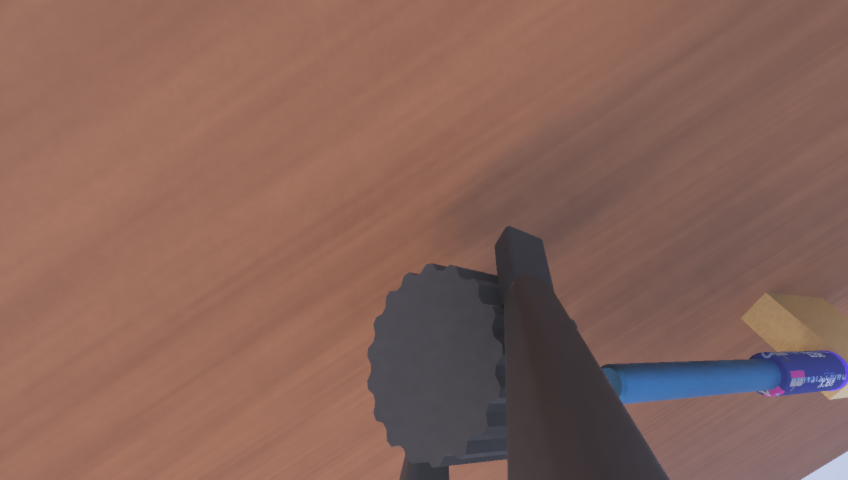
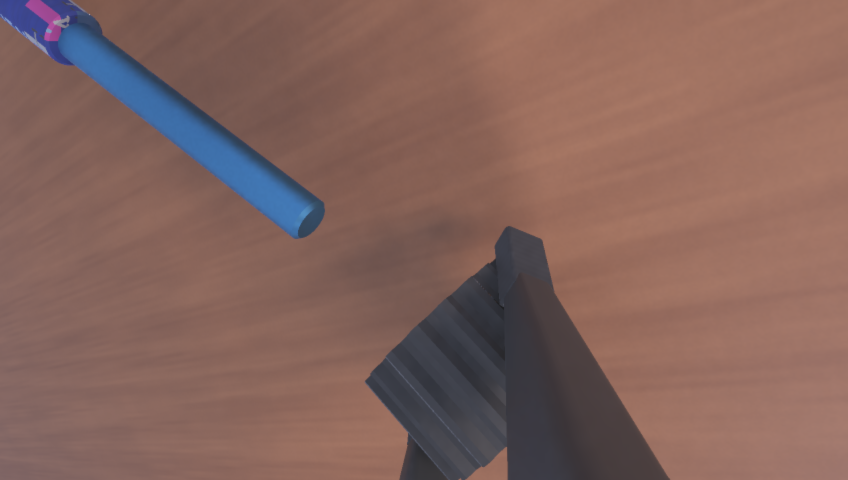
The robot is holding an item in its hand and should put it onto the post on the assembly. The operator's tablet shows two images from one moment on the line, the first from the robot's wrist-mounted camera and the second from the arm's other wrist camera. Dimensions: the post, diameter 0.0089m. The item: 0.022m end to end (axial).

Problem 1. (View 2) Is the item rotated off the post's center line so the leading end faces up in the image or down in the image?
Up
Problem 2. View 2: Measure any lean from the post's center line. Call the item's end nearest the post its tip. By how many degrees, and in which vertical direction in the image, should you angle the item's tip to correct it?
10° down
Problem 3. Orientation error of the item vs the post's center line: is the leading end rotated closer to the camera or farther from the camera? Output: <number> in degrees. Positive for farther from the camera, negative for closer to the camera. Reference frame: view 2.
-3
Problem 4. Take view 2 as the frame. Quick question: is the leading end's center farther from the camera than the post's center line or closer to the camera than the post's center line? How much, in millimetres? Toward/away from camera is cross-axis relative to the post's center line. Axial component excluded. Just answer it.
Farther, 4.7 mm
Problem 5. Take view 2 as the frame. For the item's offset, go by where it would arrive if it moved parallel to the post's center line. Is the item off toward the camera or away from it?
away
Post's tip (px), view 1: (608, 384)
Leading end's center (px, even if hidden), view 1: (510, 365)
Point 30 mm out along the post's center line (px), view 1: (505, 391)
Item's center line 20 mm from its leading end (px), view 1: (435, 361)
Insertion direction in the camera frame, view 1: [0.84, 0.10, 0.53]
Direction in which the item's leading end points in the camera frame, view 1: [0.74, 0.19, 0.65]
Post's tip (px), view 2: (311, 222)
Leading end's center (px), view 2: (432, 320)
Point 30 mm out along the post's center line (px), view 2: (436, 319)
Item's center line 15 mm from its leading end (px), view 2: (489, 381)
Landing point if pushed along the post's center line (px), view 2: (317, 230)
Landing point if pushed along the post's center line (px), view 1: (608, 362)
